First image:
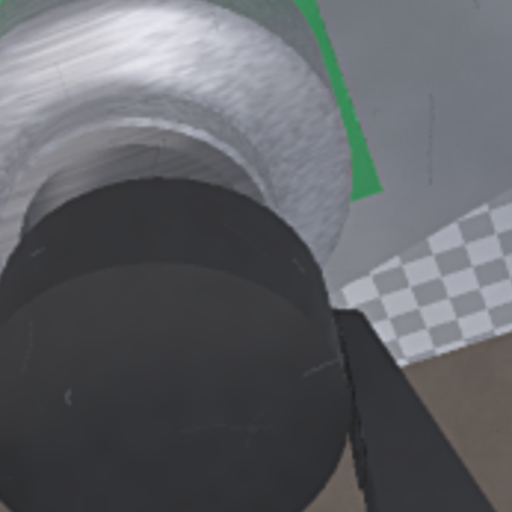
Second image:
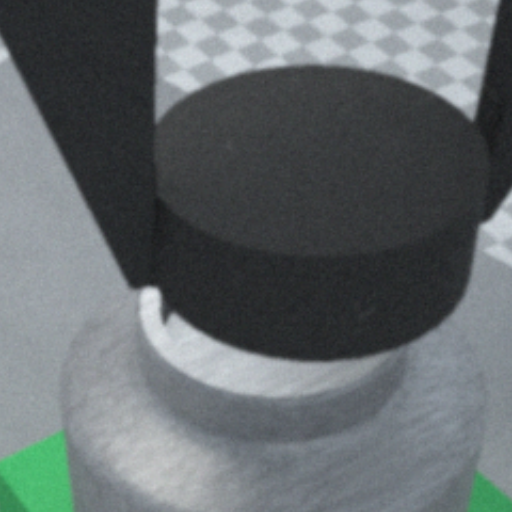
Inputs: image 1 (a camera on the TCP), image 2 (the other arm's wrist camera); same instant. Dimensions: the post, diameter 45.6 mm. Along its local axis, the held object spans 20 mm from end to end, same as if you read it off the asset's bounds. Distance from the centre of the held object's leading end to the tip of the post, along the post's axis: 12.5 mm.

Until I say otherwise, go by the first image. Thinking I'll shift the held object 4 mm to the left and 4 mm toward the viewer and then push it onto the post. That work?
Yes. It's already straight, so go ahead.
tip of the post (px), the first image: (138, 247)
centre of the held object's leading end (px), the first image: (162, 321)
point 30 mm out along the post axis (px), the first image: (127, 386)
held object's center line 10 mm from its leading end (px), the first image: (160, 369)
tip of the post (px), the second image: (271, 303)
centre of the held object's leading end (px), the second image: (306, 255)
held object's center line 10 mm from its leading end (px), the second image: (310, 204)
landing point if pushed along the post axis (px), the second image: (303, 315)
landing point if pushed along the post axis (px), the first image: (164, 268)
